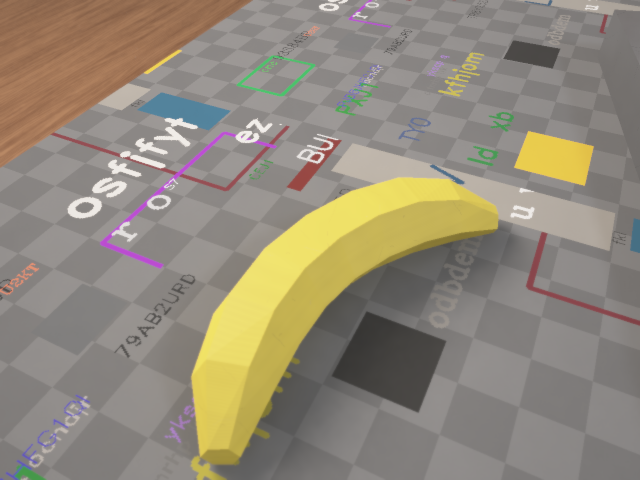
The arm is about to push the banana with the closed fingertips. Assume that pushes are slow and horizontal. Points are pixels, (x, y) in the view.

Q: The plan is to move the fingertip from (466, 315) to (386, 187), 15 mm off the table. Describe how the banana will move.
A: It slides, and turns counterclockwise by about 30° (seen from above).
